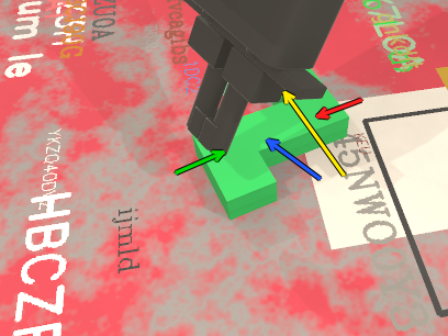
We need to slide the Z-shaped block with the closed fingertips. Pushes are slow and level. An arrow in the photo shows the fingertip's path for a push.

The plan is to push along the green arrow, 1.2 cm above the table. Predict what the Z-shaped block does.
It slides along with almost no turn.
